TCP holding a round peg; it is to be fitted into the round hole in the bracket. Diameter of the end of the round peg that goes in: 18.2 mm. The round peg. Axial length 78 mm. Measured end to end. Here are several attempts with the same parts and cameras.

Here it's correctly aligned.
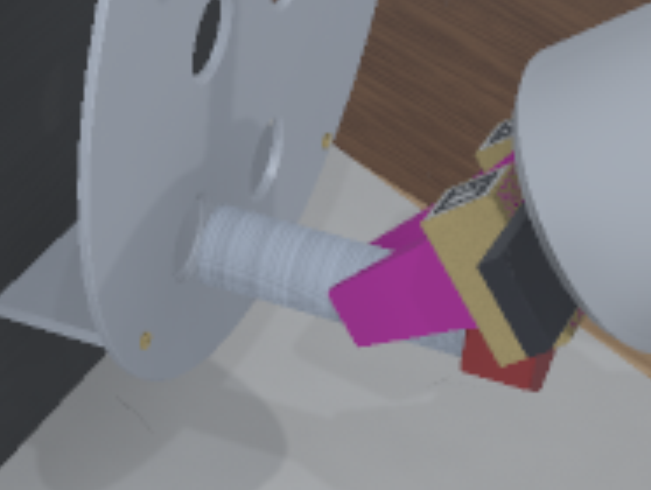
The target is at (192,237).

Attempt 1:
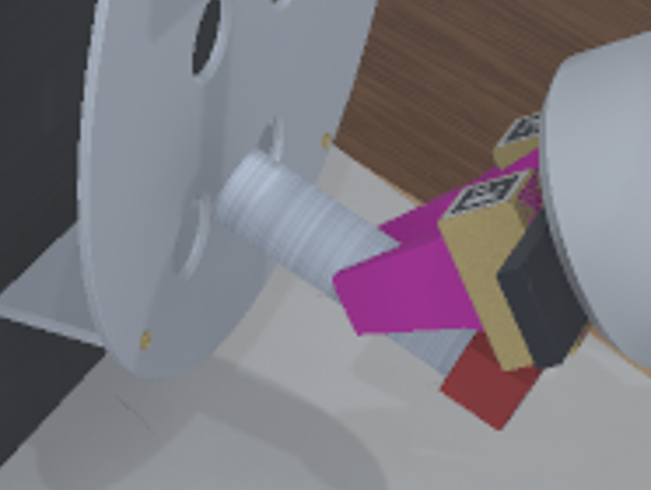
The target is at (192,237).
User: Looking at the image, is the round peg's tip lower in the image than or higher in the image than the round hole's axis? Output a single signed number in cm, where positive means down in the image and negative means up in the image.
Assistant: -1.42
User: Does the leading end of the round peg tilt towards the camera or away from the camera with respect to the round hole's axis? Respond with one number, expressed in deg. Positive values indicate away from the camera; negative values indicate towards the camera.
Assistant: -8
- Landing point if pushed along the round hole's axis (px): (198,172)

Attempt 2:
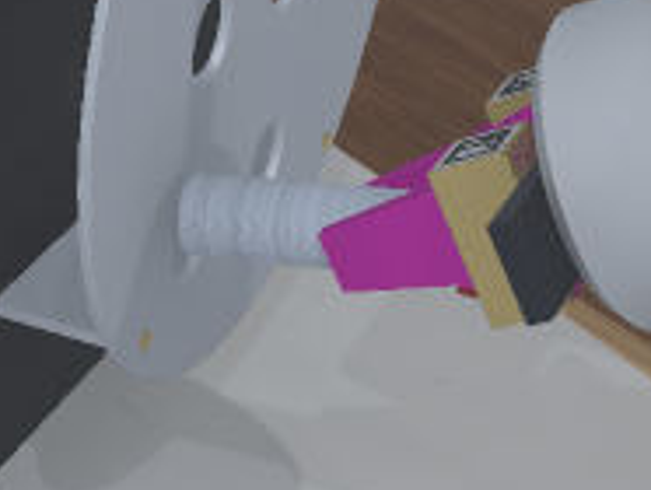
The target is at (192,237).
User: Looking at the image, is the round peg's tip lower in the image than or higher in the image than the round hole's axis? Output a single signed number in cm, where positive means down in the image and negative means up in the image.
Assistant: -0.52
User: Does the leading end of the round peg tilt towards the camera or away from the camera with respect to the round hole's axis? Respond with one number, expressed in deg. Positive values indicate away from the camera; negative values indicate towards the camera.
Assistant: 5
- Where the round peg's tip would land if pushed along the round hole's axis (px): (176,208)

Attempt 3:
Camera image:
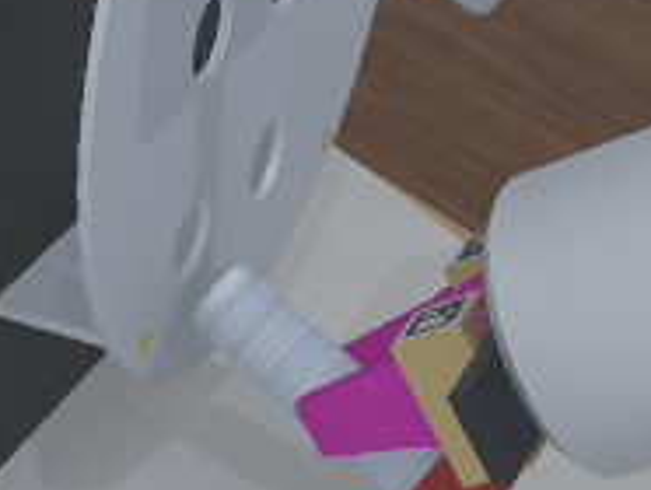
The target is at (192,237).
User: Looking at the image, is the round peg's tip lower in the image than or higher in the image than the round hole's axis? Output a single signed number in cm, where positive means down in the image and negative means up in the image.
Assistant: 1.02
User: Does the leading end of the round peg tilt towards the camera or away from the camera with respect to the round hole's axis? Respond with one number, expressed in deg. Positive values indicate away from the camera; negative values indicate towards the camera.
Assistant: -8
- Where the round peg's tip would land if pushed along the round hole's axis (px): (187,283)

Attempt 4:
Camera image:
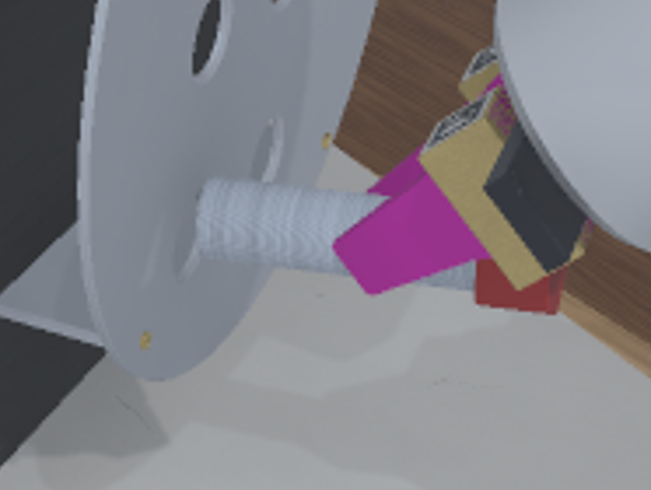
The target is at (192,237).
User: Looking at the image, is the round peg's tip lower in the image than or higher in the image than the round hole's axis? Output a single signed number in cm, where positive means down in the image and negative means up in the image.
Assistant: -0.54
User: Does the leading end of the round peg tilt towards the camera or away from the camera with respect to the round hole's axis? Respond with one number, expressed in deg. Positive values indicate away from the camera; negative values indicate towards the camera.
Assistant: -1
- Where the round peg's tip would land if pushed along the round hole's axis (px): (192,212)

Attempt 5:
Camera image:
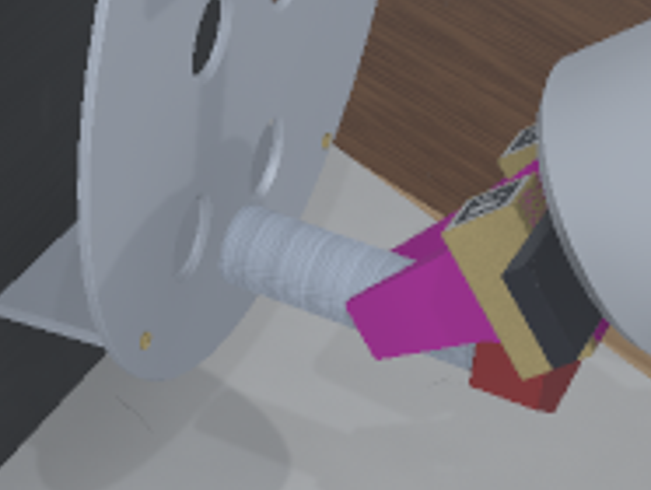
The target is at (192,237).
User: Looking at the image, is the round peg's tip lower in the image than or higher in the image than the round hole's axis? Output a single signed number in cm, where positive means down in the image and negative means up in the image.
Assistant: -0.17
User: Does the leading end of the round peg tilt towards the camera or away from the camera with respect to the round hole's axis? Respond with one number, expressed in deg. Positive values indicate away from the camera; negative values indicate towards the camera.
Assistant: 7
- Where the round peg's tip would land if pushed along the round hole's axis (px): (191,229)

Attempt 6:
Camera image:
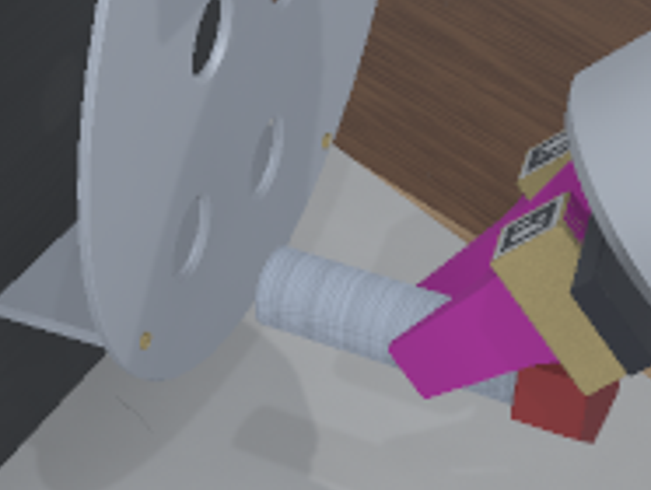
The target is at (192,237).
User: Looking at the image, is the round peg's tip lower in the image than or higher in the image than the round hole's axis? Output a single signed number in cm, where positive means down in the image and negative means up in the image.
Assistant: 0.52
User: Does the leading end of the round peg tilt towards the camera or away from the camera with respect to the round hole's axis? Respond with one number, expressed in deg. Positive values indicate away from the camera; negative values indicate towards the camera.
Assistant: 5
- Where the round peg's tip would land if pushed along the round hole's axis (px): (191,261)

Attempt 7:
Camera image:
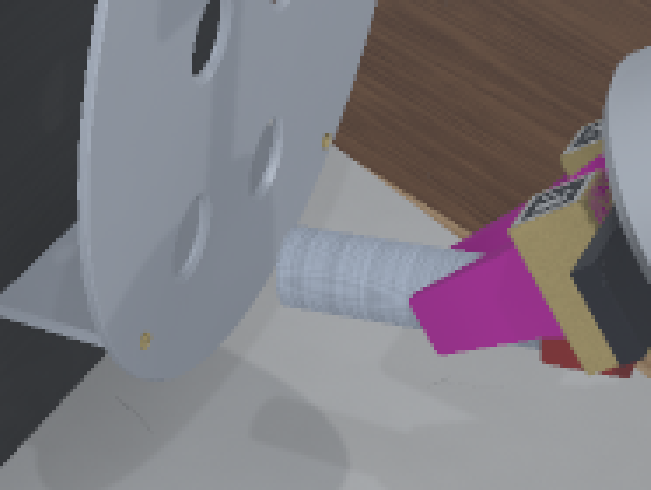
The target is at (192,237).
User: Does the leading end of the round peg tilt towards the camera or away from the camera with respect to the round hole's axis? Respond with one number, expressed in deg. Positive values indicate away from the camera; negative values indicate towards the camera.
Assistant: 9
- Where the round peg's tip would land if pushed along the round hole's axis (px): (199,239)
